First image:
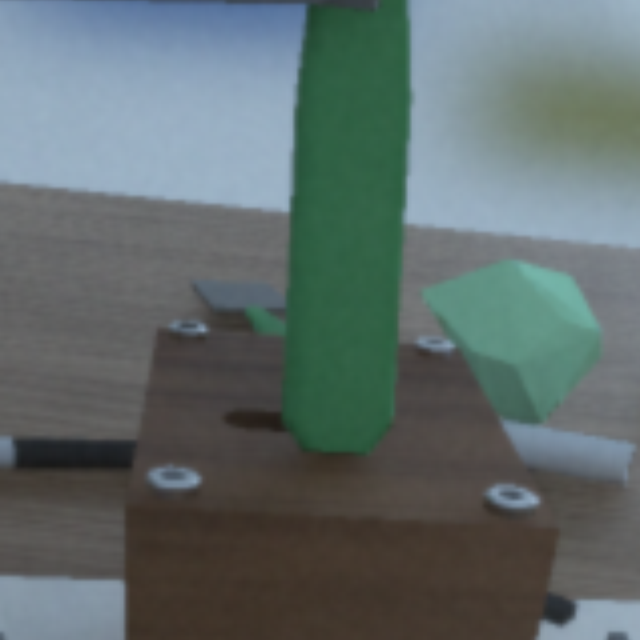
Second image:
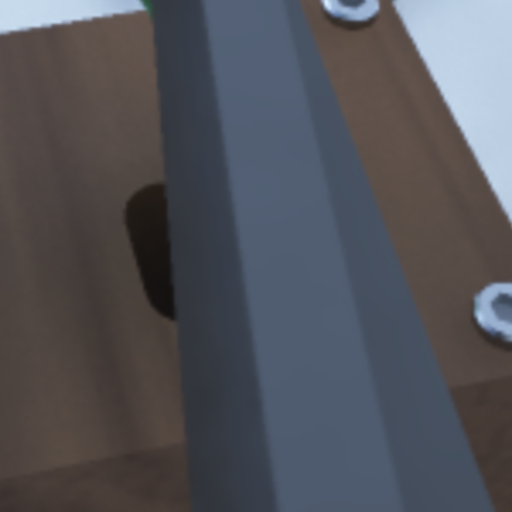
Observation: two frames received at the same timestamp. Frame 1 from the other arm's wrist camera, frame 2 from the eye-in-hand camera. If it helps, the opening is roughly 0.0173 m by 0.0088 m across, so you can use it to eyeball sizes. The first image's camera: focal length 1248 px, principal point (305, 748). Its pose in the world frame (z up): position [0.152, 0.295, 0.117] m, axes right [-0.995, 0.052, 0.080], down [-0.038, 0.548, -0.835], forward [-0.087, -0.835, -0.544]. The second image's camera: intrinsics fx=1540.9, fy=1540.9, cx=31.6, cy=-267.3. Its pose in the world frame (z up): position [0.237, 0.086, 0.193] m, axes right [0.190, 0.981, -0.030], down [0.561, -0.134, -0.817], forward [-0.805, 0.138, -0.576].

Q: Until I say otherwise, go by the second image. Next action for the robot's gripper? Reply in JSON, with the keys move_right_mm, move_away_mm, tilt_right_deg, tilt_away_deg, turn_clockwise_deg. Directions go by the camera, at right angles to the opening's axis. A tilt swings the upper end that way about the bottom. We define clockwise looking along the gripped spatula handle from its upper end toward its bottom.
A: {"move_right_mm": -11.2, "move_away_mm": -11.6, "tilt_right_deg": 22, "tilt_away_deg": 9, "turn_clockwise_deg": 1}
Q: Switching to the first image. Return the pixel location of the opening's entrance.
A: (280, 421)
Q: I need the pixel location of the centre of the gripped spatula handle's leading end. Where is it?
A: (335, 452)
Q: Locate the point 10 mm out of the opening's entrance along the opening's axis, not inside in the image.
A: (285, 353)
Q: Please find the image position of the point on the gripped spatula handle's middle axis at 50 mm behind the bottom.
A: (355, 61)
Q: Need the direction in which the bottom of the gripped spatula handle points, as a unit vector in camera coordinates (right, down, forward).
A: [-0.05, 0.98, 0.17]
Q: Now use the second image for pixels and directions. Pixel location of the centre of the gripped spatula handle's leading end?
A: (291, 167)
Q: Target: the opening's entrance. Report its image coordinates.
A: (176, 250)
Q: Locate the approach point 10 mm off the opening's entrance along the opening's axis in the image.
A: (179, 187)
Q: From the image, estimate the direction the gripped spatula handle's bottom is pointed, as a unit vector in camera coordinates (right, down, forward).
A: [0.42, 0.69, 0.59]
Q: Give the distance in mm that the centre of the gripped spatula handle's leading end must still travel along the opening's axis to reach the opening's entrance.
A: 0.9 mm
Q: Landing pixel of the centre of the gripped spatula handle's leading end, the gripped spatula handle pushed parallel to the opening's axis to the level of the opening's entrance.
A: (290, 172)
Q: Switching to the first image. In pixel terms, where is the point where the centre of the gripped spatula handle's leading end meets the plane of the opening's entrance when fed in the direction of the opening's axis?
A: (334, 459)
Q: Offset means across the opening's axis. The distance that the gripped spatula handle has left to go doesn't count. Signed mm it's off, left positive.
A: -8.1 mm
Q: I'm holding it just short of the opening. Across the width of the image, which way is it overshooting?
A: To the right.
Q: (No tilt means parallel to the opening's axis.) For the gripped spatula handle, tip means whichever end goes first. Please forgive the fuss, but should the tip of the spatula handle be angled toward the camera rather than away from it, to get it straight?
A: No
